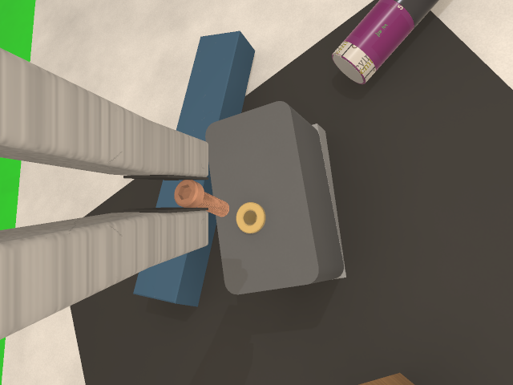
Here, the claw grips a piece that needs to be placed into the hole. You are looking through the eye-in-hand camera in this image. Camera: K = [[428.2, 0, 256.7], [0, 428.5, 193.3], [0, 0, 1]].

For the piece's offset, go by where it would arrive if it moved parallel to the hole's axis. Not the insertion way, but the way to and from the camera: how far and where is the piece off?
6.8 mm too close to the camera
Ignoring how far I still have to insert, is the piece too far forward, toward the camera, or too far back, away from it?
It's too far forward.
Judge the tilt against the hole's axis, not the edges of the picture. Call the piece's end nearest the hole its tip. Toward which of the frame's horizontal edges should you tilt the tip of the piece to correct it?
Toward the top edge
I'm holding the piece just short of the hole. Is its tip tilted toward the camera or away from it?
Toward the camera.
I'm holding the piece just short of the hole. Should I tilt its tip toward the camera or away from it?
Away from the camera.
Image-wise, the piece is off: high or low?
High
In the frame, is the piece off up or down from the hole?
up
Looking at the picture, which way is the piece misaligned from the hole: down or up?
Up
